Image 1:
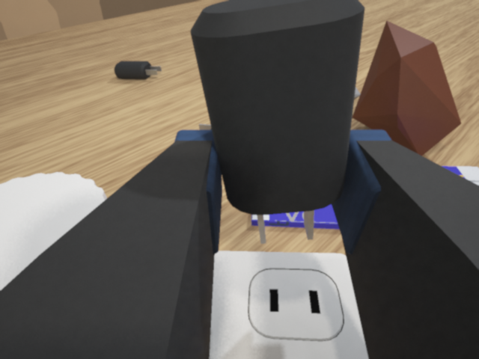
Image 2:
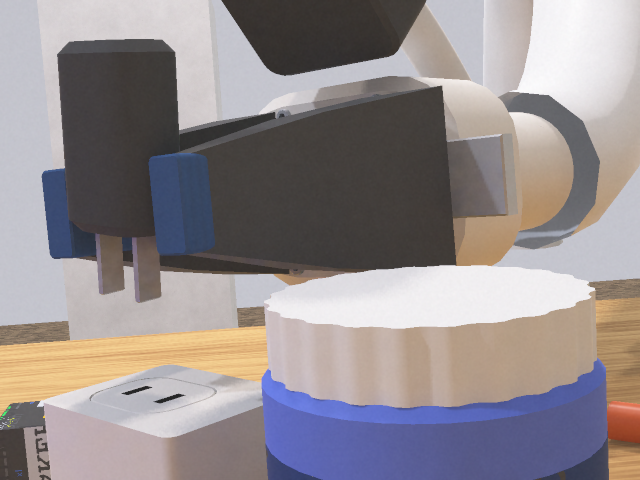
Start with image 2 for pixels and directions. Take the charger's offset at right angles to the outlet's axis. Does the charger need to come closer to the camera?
No.
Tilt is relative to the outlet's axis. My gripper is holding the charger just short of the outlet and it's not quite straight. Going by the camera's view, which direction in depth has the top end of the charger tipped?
Toward the camera
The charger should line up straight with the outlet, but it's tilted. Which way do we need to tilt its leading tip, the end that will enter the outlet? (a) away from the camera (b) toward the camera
b
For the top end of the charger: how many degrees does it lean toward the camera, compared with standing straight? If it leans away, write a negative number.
+4°
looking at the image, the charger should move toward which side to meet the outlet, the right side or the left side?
the right side
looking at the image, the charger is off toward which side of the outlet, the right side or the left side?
the left side
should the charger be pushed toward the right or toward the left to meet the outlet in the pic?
toward the right
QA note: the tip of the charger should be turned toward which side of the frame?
Right
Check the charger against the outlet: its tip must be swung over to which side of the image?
Right
